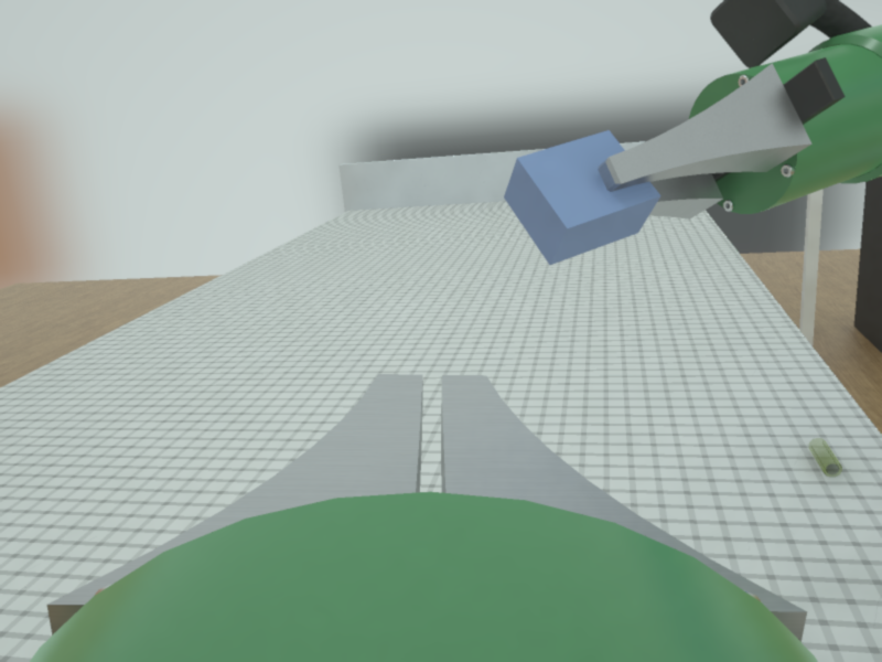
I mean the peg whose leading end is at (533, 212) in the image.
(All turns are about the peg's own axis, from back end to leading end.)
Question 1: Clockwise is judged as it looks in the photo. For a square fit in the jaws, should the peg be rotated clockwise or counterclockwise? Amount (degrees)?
clockwise, 18°
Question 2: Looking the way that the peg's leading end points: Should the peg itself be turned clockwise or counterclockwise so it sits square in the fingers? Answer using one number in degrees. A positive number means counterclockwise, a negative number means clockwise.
+18
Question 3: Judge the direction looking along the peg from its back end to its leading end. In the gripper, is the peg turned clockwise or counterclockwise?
clockwise
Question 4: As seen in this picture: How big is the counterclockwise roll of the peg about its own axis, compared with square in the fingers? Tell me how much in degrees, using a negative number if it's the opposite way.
+18
